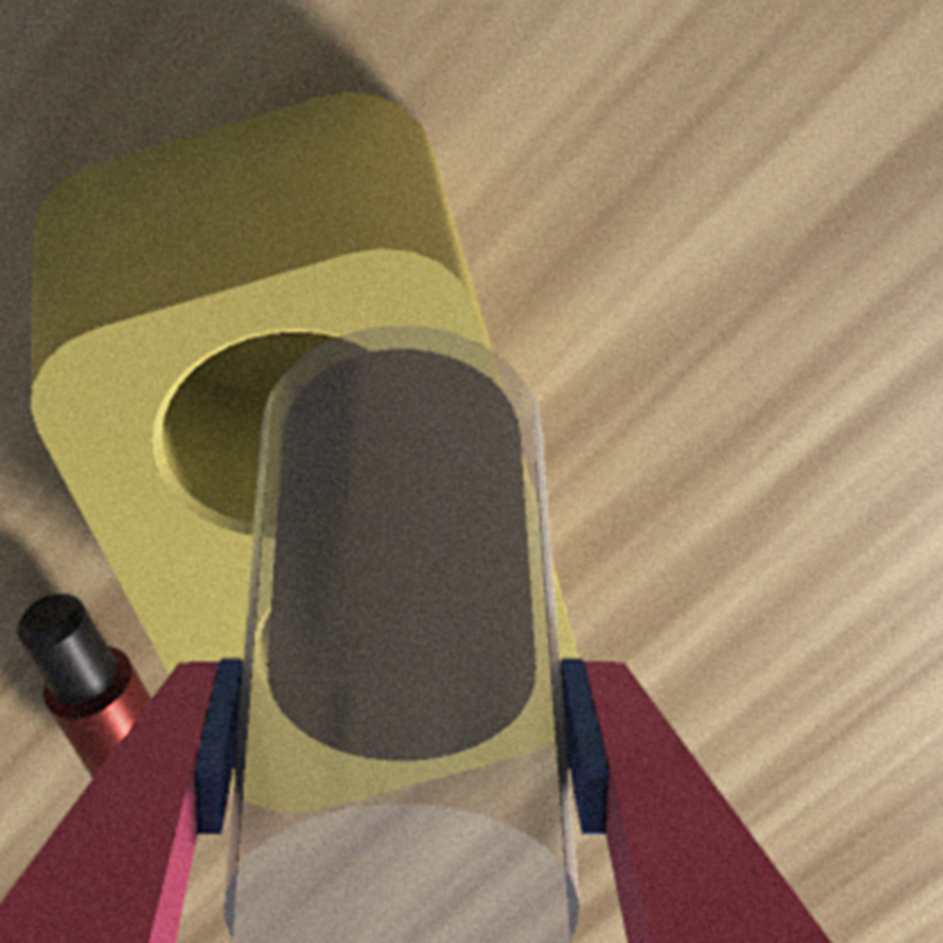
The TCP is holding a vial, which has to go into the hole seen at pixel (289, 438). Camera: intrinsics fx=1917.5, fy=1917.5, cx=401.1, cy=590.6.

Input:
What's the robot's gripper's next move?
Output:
Tilt the vial's tail end 7° right, pivoting on its tip. Move the vial 11.0 mm left and 13.8 mm farther from the camera. Then push it straight in.
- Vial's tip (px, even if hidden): [401, 430]
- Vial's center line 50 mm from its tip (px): [401, 865]
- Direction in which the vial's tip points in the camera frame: [0.00, -0.71, 0.71]
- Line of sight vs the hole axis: 41°
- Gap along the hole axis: 17.6 mm
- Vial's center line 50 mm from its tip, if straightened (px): [486, 861]
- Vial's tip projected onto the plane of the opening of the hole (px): [379, 316]
